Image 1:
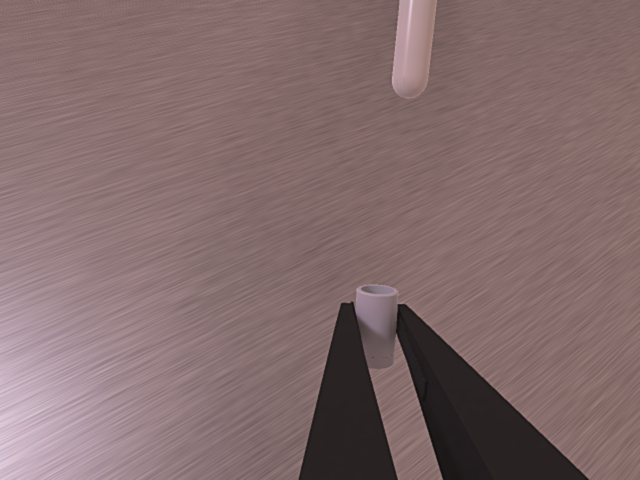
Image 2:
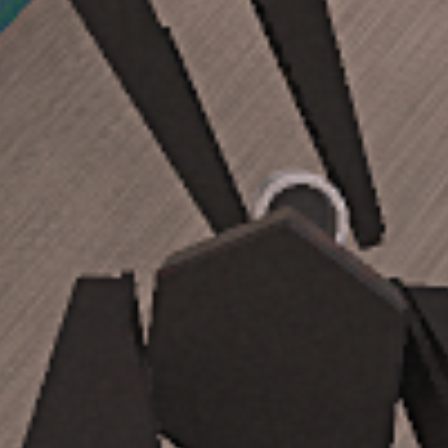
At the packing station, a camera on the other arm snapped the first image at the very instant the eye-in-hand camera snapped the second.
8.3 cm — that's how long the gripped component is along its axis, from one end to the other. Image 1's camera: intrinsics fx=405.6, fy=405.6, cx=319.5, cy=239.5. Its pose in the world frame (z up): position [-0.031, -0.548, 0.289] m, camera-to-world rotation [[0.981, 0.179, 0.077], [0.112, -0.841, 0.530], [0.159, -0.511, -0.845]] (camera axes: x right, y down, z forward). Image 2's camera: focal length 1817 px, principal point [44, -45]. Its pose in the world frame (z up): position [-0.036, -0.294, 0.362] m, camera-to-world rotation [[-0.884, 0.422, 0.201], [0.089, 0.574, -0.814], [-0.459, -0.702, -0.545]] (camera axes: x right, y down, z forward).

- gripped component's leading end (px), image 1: [407, 97]
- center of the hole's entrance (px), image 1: [377, 289]
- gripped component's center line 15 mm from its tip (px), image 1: [413, 45]
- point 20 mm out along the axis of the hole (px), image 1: [380, 229]
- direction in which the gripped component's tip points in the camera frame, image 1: [-0.07, 0.98, 0.17]
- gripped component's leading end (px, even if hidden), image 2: [278, 264]
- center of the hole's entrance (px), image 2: [301, 221]
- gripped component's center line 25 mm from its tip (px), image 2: [277, 285]
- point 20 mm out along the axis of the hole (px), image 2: [310, 231]
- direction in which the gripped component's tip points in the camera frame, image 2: [0.13, 0.08, 0.99]
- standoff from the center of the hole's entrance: 61.3 mm
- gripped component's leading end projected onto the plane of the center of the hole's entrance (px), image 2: [259, 227]
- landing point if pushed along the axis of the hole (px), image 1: [396, 291]

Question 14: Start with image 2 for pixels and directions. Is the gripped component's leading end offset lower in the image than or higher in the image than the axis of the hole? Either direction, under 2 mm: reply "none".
none

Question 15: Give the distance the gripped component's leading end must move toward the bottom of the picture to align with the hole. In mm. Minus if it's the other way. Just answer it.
-0.9

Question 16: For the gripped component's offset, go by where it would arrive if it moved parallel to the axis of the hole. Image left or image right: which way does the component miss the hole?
Image left

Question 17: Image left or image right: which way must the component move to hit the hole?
Image right

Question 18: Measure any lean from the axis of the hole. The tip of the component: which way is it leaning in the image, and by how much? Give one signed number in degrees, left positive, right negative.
-3°

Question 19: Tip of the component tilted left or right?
Right

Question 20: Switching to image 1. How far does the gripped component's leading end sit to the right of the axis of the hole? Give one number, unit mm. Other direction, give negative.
6.2

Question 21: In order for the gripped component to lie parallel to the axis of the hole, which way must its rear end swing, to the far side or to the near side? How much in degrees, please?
far side, 1°

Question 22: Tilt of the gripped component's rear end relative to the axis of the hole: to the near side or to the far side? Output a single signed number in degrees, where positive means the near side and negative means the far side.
1
